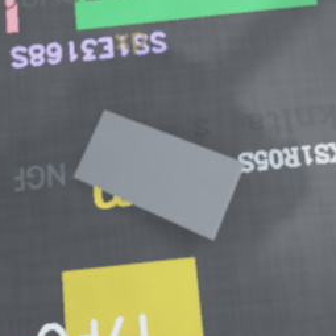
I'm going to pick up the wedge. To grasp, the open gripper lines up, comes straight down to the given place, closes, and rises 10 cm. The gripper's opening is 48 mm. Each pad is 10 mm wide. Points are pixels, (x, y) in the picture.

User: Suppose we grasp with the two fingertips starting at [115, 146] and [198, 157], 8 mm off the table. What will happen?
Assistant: A finger hits the wedge on the way in.
